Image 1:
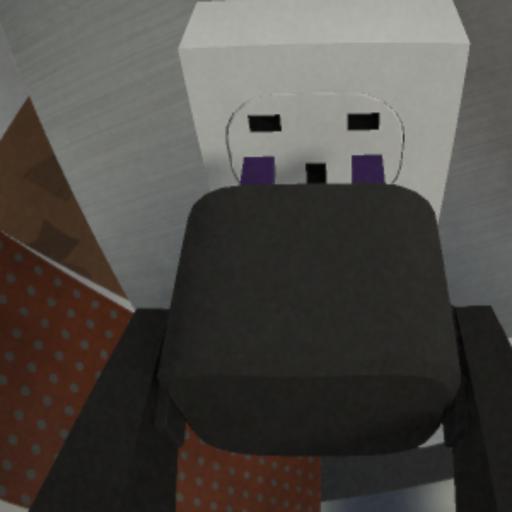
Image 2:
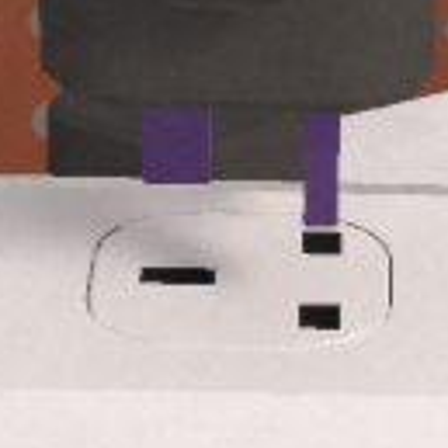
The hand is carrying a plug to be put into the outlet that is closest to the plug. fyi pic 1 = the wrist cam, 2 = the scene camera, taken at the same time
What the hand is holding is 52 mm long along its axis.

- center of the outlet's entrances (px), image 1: [315, 153]
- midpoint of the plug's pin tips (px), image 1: [314, 192]
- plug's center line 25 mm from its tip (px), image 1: [313, 289]
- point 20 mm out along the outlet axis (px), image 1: [314, 219]
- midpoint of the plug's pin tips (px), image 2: [241, 180]
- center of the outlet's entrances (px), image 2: [241, 277]
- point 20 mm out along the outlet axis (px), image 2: [241, 119]
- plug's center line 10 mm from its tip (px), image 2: [241, 101]
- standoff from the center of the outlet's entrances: 12 mm
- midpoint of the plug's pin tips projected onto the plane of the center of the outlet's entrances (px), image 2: [241, 277]
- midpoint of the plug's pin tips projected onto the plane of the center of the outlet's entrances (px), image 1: [315, 153]

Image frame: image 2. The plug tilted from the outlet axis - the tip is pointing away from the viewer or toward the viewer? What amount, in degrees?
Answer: 0°

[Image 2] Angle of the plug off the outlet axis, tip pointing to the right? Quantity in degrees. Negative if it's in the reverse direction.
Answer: 0

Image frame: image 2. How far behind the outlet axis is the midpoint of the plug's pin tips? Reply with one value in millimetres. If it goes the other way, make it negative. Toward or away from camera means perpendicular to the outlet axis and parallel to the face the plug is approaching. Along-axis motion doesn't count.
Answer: 0

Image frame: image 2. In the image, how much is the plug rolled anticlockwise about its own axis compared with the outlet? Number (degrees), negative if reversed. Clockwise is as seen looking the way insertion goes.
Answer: 0

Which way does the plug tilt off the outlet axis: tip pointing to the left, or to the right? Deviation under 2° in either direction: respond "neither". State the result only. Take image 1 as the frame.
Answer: neither
